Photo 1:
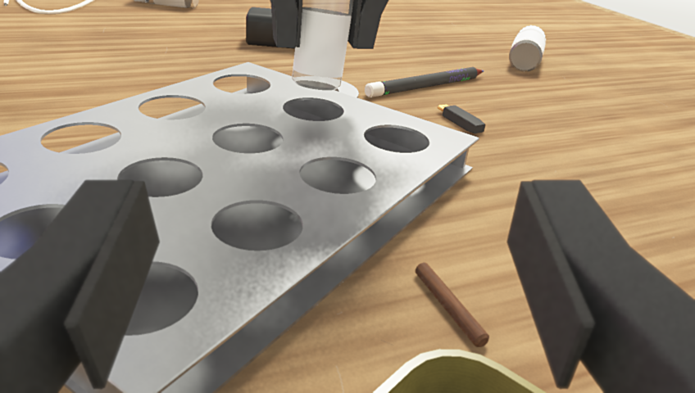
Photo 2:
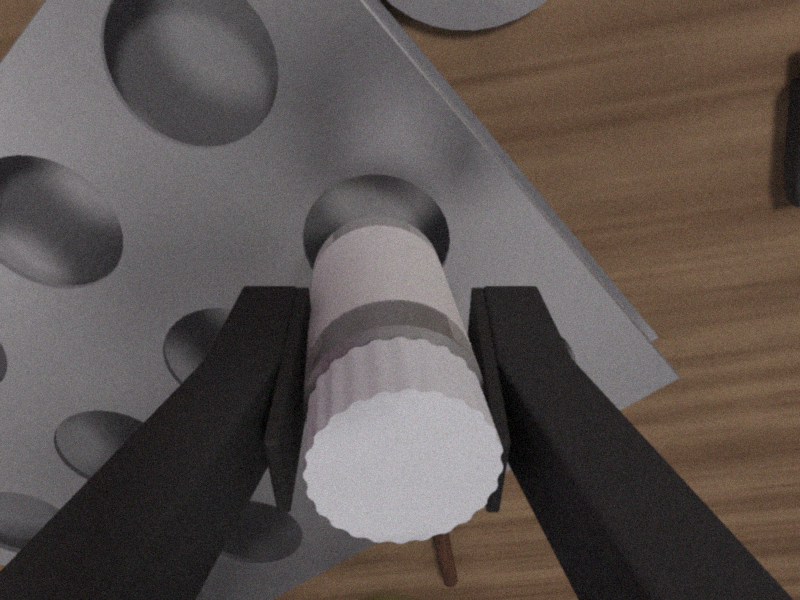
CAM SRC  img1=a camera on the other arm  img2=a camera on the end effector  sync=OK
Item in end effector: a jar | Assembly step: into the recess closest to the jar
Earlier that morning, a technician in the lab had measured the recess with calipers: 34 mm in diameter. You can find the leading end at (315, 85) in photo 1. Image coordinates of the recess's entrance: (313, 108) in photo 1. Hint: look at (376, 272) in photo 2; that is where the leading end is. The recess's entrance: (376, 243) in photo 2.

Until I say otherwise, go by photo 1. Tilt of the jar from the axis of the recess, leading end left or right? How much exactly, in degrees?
Left, 3.5°
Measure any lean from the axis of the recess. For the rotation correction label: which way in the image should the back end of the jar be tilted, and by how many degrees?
Left, 3.5°
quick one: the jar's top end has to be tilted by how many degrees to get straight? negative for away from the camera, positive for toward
+8.5°
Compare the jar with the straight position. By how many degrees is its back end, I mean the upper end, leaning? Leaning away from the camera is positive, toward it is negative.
+8.5°
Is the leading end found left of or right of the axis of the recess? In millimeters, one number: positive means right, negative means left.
0.4
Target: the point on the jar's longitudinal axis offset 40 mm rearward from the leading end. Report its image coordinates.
(326, 8)
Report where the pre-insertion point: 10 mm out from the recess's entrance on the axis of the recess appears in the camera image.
(314, 91)
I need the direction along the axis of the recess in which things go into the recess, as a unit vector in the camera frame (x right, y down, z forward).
[-0.09, 0.86, 0.50]
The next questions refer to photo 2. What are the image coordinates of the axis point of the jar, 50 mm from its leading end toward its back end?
(397, 420)
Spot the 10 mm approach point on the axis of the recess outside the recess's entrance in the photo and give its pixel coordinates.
(374, 266)
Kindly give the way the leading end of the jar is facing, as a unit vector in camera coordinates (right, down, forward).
[-0.09, -0.45, 0.89]
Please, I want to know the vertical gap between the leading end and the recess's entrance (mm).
13.5 mm
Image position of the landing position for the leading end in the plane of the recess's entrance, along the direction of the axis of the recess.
(378, 241)
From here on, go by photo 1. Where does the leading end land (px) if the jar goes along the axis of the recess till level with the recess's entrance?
(314, 108)
